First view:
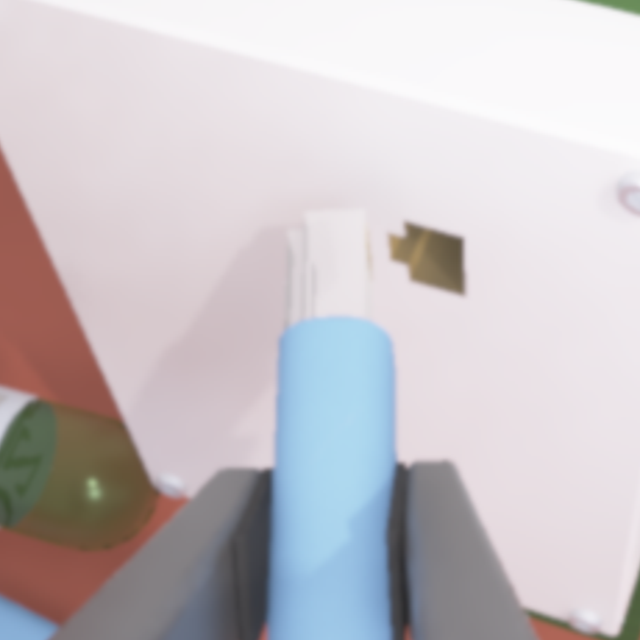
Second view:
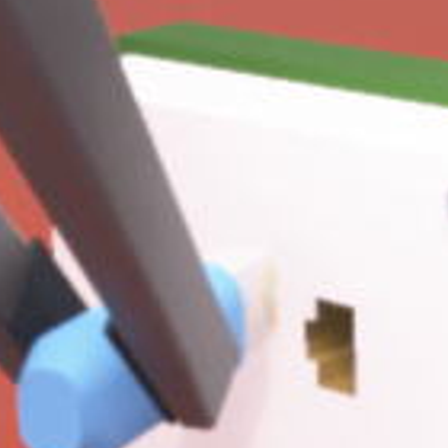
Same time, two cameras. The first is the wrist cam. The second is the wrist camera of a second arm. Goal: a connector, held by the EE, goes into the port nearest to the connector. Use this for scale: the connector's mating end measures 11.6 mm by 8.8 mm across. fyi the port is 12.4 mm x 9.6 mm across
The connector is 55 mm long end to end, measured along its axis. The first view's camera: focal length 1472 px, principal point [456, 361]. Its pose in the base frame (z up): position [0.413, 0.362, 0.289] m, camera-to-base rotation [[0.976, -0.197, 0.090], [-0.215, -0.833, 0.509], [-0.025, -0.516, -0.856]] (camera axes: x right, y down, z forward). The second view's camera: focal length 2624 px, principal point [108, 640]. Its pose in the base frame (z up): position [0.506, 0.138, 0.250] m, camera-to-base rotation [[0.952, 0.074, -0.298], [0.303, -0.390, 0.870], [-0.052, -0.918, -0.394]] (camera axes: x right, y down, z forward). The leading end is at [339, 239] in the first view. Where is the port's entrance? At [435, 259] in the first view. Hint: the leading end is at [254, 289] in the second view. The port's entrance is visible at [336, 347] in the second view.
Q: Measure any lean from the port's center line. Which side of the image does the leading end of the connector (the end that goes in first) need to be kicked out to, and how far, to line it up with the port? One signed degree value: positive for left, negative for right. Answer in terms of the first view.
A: -20°
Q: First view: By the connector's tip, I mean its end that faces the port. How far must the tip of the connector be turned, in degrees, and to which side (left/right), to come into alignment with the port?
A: 20 degrees, right
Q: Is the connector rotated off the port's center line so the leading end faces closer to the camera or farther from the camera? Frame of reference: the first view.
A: Farther
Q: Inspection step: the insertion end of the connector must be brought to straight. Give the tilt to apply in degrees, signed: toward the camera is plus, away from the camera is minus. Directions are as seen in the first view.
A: 7°
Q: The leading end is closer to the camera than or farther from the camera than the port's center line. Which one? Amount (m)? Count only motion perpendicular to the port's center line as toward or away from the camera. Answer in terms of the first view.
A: Closer, 0.0044 m
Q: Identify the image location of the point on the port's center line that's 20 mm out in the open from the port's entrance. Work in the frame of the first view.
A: [373, 400]
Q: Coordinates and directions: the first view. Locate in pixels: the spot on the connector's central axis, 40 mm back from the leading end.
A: [335, 571]
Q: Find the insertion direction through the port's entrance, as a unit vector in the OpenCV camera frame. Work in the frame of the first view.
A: [0.34, -0.81, 0.48]
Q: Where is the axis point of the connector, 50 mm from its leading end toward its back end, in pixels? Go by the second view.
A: [69, 401]
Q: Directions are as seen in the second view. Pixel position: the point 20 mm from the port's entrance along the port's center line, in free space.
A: [223, 383]
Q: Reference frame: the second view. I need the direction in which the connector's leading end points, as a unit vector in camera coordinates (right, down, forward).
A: [0.47, -0.37, 0.80]
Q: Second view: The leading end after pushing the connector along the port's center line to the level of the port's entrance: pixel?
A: [286, 280]
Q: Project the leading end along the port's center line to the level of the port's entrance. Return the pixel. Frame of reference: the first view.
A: [358, 201]
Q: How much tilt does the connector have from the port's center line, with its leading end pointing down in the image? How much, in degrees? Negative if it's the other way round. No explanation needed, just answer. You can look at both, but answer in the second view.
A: -8
